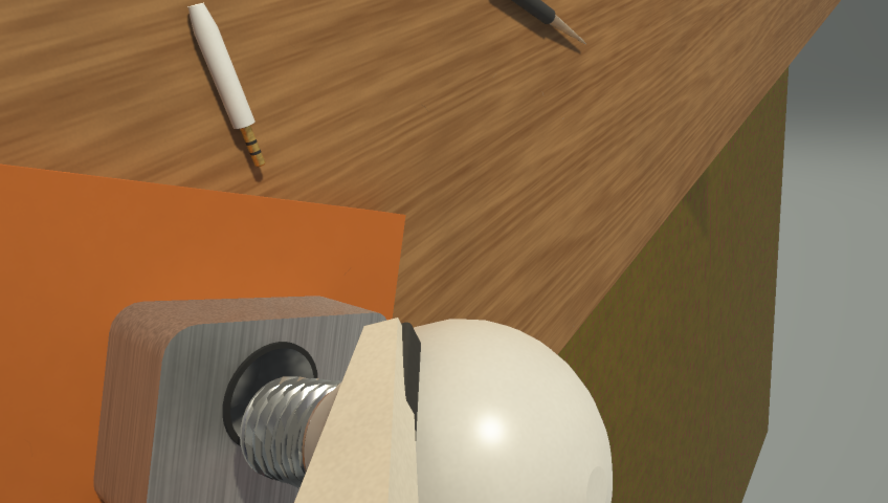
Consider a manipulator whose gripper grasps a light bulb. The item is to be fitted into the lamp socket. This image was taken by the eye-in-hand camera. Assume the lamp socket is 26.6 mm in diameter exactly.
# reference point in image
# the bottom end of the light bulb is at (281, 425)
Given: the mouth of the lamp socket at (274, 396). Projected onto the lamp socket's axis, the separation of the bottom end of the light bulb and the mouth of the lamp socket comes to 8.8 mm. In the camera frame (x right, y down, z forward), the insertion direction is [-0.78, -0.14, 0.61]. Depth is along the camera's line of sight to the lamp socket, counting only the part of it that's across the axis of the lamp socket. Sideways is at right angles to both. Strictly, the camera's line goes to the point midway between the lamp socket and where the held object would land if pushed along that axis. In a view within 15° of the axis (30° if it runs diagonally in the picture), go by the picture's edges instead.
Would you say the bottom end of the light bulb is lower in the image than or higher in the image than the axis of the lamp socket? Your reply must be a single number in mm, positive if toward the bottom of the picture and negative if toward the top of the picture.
6
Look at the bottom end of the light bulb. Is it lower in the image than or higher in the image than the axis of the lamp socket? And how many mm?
lower, 6 mm
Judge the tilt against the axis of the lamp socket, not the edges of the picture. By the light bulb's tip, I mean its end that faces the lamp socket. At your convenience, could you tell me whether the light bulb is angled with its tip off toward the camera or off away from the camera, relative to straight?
Away
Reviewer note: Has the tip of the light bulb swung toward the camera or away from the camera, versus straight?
The tip has swung 7° away from the camera.
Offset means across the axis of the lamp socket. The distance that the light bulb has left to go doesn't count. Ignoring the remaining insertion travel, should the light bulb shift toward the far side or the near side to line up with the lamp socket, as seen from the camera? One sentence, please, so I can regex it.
It should shift toward the far side.
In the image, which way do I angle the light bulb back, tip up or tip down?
Tip up
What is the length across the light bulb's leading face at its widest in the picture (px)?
97 px
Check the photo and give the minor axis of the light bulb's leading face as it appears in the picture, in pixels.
73 px
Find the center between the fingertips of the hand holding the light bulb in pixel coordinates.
(448, 442)
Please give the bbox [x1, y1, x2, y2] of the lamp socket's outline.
[230, 348, 313, 445]
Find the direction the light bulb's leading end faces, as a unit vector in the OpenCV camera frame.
[-0.78, 0.06, 0.62]
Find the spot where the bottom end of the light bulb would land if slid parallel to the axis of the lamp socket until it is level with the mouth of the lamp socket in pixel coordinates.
(261, 415)
